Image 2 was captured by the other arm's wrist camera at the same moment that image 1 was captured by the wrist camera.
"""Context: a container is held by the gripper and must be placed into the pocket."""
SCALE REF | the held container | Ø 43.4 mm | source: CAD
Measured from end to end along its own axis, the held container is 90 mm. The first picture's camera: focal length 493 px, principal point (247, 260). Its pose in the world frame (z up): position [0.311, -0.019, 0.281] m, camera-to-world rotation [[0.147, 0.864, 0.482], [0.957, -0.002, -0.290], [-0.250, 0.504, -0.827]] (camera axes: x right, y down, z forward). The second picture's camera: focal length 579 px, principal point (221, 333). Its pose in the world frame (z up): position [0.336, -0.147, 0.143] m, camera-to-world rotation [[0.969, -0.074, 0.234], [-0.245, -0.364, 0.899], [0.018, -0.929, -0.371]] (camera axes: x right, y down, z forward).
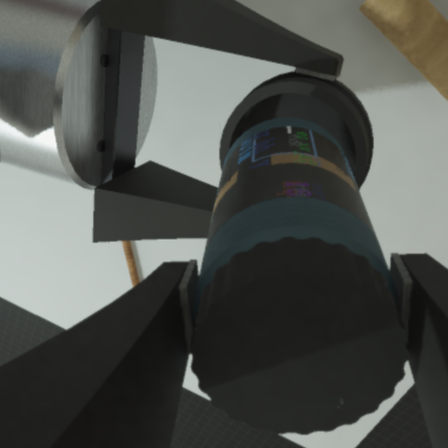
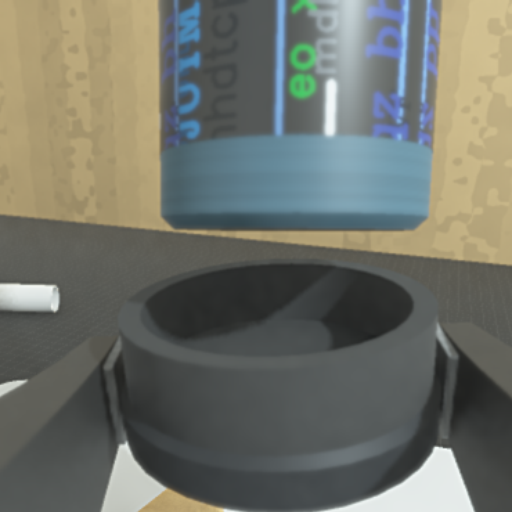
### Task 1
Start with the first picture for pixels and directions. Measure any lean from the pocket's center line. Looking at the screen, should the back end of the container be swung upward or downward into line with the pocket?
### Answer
upward

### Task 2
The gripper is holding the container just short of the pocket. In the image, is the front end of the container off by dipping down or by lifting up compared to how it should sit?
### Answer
up

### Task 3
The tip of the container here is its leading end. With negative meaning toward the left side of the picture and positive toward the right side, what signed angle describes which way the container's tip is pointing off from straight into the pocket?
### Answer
-12°

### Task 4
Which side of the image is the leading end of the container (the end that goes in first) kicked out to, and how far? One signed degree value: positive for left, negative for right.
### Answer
12°

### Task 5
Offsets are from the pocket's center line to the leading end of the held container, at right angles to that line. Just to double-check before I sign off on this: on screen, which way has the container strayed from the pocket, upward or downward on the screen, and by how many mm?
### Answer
Downward, 3.5 mm

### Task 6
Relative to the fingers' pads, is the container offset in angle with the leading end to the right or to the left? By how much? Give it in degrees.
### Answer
left, 1 degree
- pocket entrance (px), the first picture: (290, 160)
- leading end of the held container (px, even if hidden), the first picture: (285, 179)
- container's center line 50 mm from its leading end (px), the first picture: (290, 254)
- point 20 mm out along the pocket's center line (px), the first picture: (279, 175)
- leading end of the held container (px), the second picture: (291, 229)
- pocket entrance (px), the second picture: (273, 300)
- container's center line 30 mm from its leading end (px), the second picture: (295, 38)
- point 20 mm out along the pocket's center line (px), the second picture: (269, 183)
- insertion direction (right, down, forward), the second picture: [0.07, 0.92, 0.38]
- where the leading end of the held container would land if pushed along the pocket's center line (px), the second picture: (292, 297)
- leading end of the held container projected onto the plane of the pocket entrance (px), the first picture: (291, 169)
